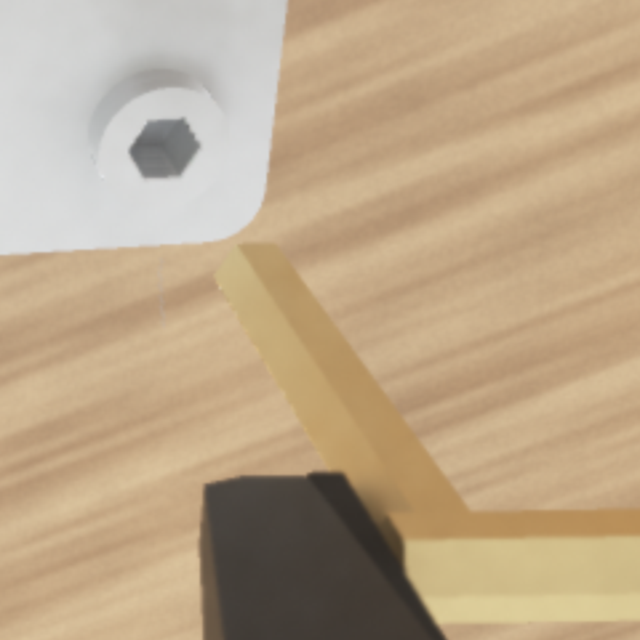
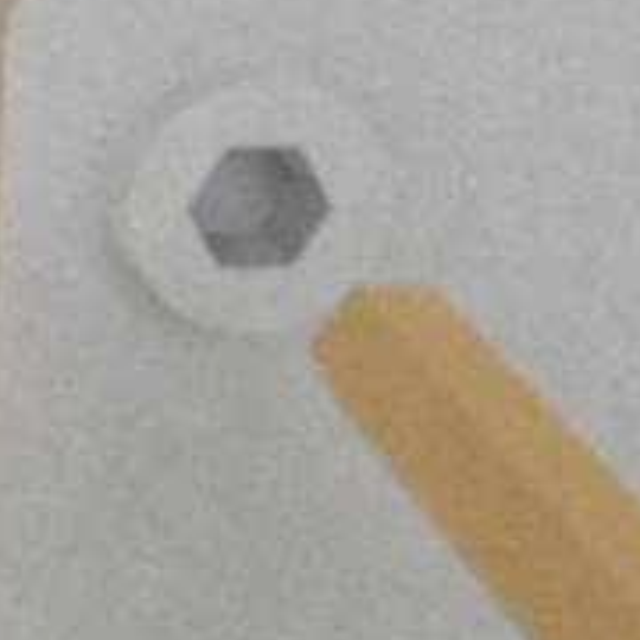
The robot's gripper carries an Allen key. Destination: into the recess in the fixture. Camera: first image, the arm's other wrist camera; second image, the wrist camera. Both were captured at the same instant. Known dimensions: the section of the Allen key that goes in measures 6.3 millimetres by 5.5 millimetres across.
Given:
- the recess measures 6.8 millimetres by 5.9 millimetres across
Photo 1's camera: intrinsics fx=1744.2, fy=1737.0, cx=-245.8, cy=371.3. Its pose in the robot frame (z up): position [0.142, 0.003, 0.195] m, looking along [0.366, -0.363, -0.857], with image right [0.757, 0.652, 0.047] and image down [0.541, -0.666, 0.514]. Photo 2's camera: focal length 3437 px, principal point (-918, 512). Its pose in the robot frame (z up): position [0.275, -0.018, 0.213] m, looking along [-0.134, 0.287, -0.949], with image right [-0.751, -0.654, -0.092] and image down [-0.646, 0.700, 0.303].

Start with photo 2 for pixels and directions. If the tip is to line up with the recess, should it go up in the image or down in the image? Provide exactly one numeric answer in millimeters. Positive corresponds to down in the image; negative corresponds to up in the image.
0
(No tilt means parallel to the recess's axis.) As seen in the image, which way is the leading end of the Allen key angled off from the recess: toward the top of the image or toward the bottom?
top
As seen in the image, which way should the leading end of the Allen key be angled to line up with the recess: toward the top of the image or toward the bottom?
bottom
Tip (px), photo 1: (251, 273)
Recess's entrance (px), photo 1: (164, 149)
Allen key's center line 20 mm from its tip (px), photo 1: (318, 374)
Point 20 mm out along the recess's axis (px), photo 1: (224, 246)
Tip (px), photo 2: (381, 342)
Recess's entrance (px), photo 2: (260, 208)
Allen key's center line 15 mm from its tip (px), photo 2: (510, 489)
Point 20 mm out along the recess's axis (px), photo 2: (370, 311)
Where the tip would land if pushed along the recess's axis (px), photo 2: (242, 209)
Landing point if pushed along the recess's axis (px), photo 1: (173, 149)
